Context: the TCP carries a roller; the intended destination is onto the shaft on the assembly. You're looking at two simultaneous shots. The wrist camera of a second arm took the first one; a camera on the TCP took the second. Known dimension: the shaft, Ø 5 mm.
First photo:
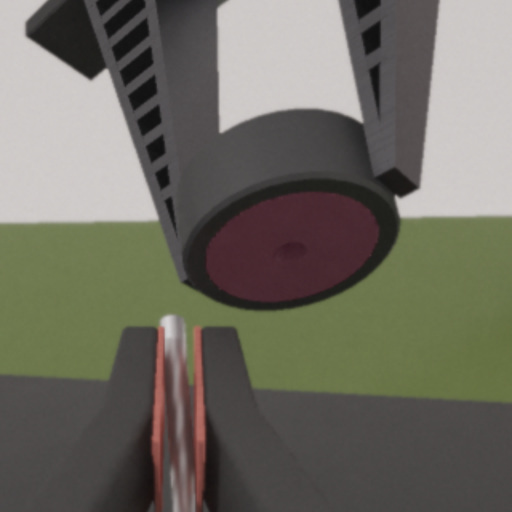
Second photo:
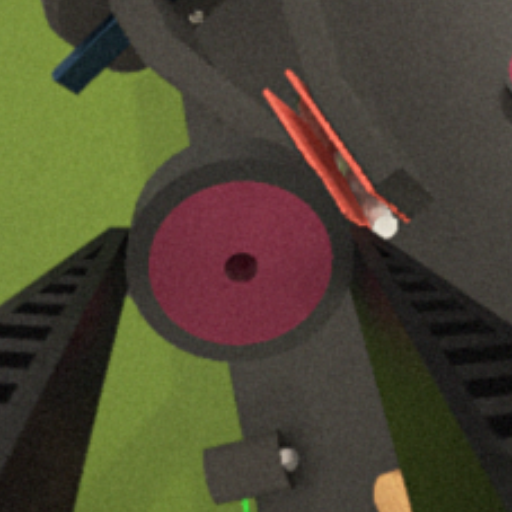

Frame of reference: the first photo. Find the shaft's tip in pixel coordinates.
[172, 321]

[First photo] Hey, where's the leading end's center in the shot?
[290, 252]

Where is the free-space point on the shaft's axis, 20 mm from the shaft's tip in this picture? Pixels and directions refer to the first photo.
[166, 239]

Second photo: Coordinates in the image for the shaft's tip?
[385, 227]

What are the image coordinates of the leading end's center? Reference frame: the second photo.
[234, 234]

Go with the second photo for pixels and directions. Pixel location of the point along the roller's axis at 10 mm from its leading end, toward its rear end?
[239, 256]

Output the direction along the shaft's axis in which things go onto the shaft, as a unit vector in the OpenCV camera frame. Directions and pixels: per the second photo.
[-0.06, -0.23, 0.97]

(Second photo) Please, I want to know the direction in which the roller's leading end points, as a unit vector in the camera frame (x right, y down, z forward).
[-0.12, -0.26, 0.96]

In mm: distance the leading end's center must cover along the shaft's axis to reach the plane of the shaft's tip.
1.5 mm

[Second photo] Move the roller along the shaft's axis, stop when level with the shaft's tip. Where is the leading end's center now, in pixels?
[234, 231]

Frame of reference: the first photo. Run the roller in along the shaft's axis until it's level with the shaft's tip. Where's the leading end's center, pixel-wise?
[291, 259]

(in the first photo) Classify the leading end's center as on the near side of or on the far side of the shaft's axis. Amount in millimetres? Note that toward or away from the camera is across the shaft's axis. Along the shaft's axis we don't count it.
17.9 mm to the near side

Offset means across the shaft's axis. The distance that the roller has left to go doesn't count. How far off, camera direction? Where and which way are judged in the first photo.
17.9 mm too close to the camera.

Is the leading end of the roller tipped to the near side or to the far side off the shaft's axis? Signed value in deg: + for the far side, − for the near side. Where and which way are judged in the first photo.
-4

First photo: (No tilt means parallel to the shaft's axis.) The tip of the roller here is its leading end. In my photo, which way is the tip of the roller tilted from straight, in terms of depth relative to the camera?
Toward the camera

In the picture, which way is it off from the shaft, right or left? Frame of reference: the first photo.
right

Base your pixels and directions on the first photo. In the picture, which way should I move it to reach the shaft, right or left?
left

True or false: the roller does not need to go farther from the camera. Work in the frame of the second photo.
False

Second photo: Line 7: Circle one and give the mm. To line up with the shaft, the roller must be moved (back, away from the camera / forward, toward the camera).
Back, away from the camera, 9.1 mm
